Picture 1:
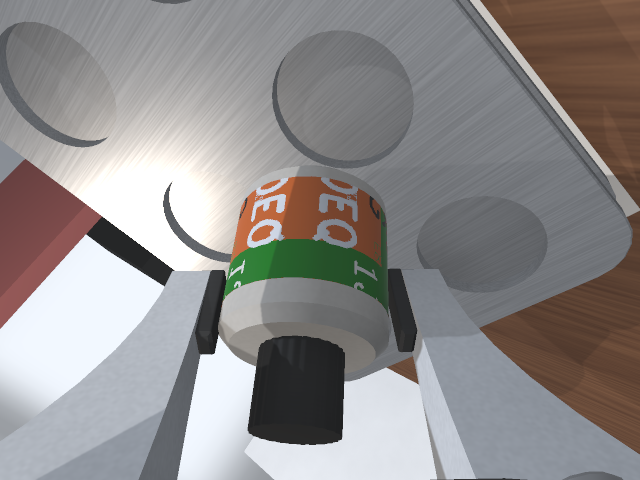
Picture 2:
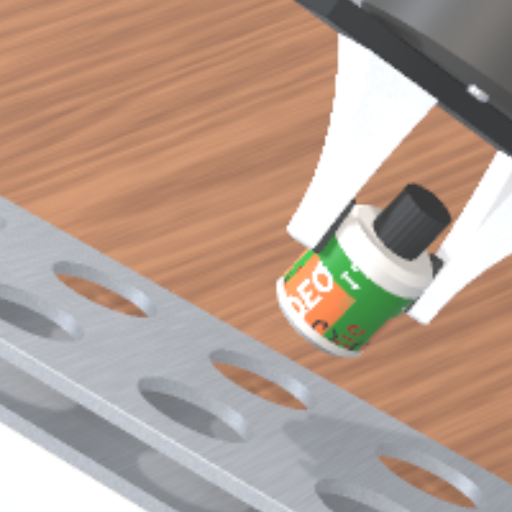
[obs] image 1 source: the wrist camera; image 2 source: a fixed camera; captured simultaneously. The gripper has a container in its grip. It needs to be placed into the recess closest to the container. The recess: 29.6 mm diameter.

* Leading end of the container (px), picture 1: [314, 206]
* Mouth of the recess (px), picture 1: [340, 105]
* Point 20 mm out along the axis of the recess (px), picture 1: [321, 151]
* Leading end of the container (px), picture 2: [315, 321]
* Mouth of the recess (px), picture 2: [263, 379]
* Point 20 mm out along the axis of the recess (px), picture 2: [299, 309]
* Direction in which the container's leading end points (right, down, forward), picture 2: [-0.53, 0.61, 0.59]
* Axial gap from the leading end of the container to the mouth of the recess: 21.4 mm
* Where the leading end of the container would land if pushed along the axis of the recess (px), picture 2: [275, 398]
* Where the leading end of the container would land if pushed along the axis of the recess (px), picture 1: [335, 152]
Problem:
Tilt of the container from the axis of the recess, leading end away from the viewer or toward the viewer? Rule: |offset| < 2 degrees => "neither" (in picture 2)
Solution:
Away
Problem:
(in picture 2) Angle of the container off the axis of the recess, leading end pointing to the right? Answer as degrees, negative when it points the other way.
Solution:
-15
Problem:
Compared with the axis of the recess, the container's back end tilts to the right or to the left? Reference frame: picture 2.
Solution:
Right
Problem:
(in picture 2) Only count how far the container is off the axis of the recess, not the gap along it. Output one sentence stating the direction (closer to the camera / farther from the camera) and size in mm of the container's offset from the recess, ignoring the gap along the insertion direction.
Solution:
The container is 9.9 mm closer to the camera.
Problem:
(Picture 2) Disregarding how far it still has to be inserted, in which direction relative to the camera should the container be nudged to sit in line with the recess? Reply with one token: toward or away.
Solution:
away
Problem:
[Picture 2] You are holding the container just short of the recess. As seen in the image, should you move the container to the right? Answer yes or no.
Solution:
No
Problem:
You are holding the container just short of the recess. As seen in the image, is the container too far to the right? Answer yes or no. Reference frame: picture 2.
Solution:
Yes
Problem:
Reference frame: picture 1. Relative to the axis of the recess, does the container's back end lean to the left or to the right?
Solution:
Right
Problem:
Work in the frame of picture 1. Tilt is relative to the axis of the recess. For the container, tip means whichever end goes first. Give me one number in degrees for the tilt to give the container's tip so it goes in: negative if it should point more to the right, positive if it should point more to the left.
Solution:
-13°
